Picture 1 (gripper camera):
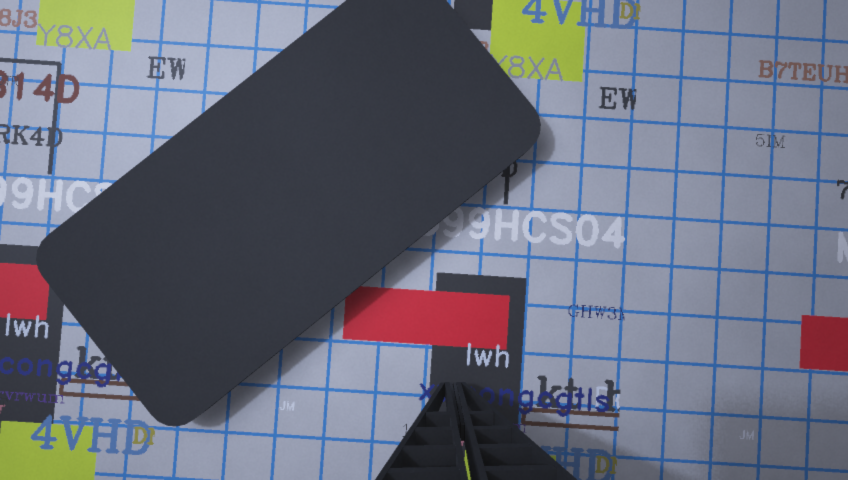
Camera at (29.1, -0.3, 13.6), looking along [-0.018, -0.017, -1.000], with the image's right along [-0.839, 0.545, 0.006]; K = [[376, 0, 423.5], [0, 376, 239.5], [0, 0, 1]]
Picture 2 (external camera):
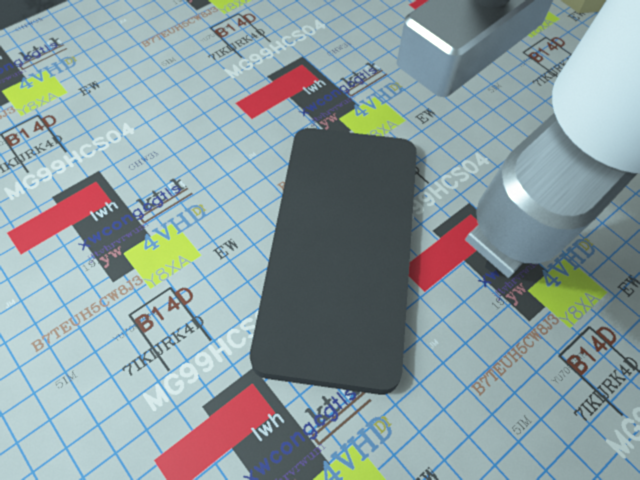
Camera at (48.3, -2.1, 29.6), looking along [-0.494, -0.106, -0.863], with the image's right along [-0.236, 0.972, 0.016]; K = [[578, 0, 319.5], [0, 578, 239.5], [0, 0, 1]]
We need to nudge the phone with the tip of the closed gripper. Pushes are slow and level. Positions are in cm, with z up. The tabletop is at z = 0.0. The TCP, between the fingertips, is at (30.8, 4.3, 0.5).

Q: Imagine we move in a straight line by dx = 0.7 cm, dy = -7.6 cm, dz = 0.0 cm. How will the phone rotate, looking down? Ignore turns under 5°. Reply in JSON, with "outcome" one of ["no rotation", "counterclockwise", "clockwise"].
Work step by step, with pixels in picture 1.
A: The push goes from (452, 389) to (317, 216).
In picture 1, it goes mostly up.
The center of mass is at (295, 193).
The push's line passes through the center of mass.
Pushing up, through the center of mass, slides it with almost no turn.
Answer: {"outcome": "no rotation"}

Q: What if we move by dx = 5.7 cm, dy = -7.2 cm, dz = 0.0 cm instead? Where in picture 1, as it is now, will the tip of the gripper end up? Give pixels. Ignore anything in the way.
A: (202, 305)
